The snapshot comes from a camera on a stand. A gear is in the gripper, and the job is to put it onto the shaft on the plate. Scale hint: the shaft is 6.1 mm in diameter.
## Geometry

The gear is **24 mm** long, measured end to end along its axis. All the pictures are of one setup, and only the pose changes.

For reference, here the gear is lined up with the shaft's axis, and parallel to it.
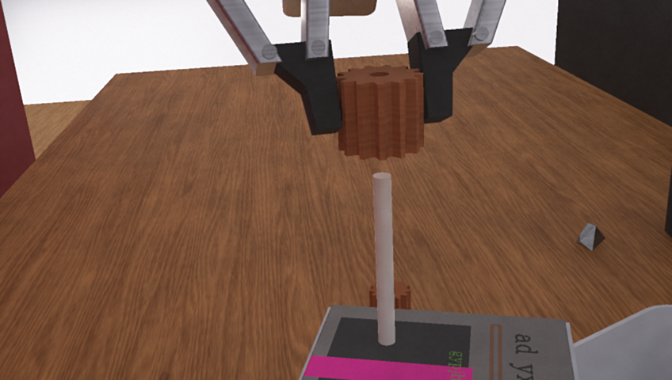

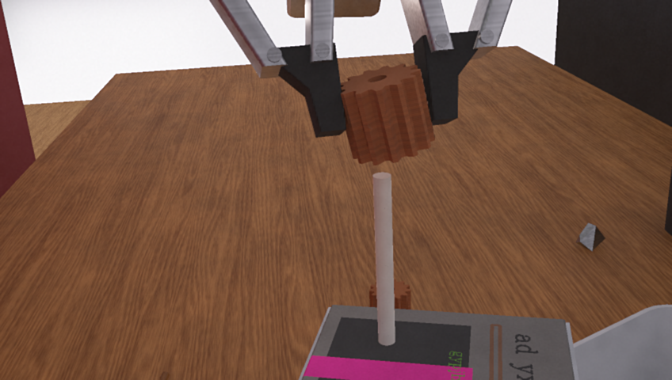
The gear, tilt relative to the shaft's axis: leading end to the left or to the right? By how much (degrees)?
11 deg right
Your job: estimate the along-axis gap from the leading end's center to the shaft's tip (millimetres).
9

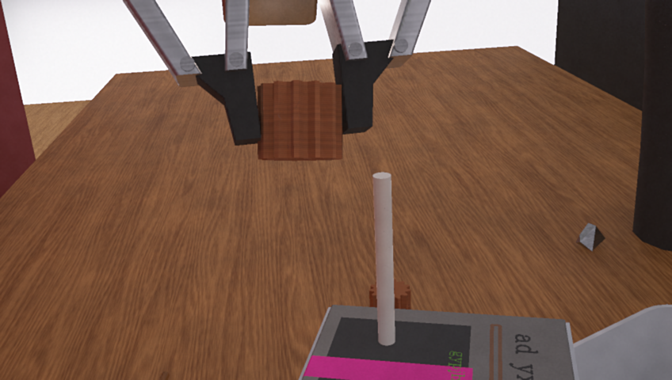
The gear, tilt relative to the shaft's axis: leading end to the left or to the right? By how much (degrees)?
3 deg left
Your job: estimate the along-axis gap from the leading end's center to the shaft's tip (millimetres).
7

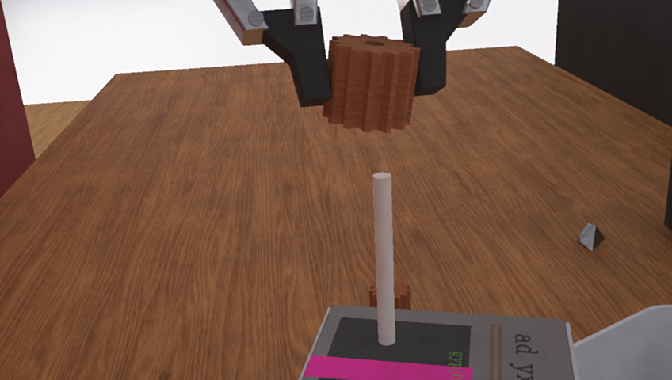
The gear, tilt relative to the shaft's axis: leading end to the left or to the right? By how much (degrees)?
8 deg left
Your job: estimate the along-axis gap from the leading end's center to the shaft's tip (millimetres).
21

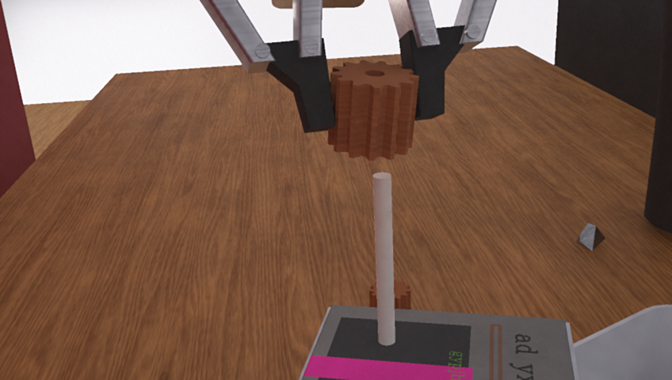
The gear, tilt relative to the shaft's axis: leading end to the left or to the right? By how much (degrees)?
6 deg left
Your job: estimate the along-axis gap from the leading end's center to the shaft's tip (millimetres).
11

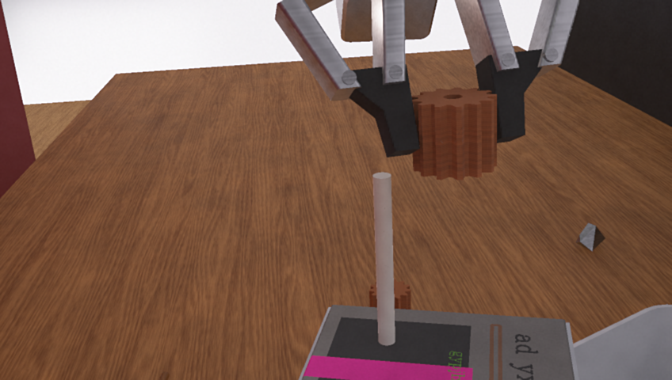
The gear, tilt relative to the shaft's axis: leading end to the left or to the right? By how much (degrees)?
2 deg right
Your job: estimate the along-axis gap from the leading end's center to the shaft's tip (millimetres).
1

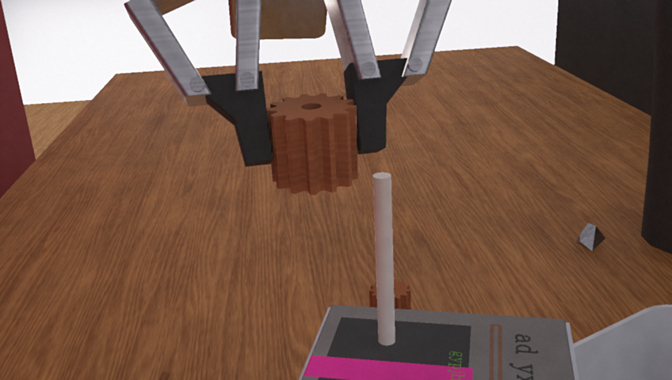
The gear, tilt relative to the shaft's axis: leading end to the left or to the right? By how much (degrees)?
0 deg
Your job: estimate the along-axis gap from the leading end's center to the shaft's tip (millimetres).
3

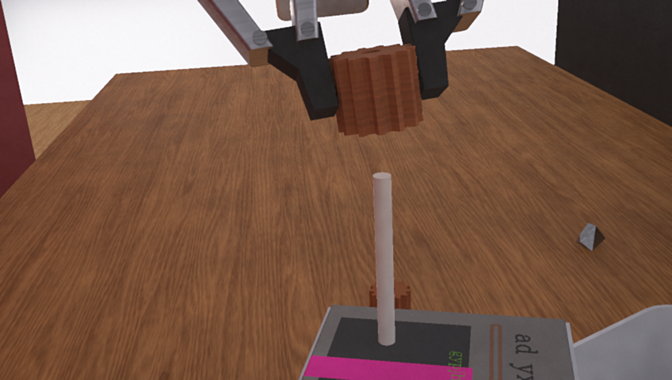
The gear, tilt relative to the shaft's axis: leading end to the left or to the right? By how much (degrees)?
6 deg right
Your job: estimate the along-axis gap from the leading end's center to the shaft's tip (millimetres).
17
